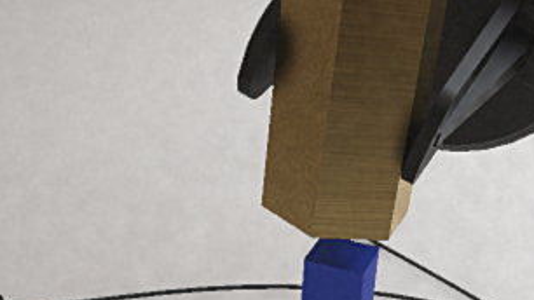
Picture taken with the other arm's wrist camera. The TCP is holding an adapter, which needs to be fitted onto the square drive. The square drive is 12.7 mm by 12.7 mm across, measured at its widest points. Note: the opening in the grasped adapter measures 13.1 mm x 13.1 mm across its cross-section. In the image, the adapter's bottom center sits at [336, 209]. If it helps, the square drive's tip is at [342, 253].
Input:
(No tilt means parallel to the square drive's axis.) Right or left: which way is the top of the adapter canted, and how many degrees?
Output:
Right, 3 degrees

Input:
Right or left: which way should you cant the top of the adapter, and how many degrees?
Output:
Left, 3 degrees
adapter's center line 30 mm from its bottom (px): [357, 59]

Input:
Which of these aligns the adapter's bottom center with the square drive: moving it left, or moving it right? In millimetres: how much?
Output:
right, 2.1 mm

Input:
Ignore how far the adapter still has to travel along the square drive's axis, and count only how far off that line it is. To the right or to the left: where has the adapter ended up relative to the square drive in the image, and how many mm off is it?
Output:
To the left, 2.1 mm

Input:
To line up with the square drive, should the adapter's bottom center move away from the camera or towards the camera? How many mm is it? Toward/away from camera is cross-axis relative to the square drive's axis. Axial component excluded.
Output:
away, 0.7 mm
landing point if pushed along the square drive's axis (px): [331, 254]

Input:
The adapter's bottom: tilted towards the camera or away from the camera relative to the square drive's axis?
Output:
towards

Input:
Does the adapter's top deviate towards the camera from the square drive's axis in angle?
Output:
no
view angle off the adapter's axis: 66°
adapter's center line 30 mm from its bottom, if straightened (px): [350, 60]

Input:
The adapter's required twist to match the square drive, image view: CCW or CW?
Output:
CW

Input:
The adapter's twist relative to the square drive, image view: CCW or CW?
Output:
CCW
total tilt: 3°
